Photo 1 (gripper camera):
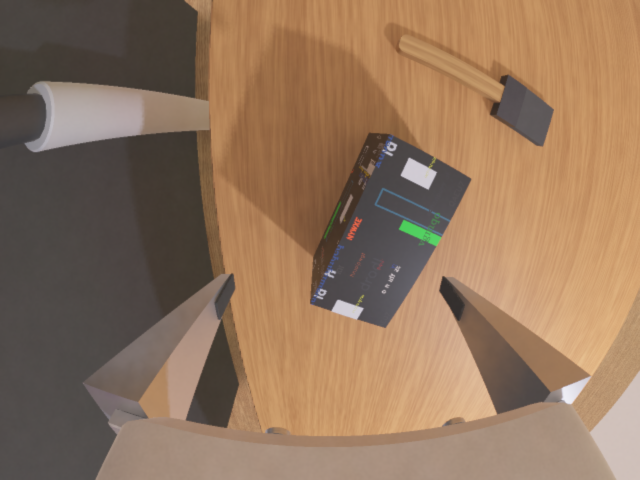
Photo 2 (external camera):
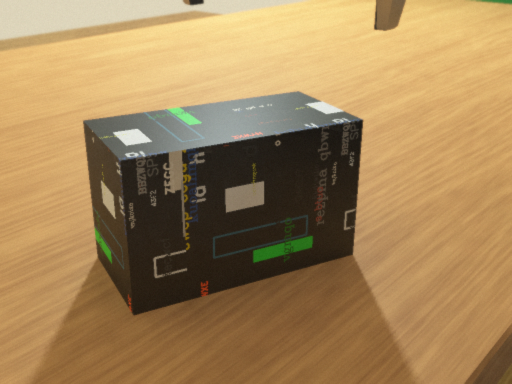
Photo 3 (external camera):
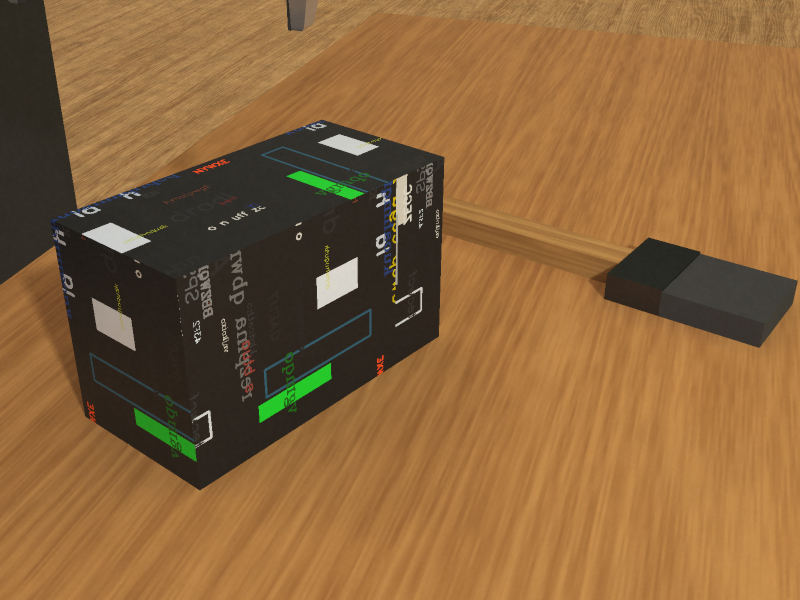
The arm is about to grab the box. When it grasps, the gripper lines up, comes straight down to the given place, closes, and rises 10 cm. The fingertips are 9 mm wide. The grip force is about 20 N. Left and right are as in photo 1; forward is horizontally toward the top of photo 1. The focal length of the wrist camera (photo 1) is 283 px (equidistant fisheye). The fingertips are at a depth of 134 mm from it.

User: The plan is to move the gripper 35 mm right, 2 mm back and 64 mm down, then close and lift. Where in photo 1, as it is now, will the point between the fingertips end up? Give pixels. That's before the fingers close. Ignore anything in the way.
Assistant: (384, 239)

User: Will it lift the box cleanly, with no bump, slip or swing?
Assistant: Yes.

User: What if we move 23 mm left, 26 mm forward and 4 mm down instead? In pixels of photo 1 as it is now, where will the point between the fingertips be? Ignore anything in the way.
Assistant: (289, 229)

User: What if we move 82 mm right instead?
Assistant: (490, 279)
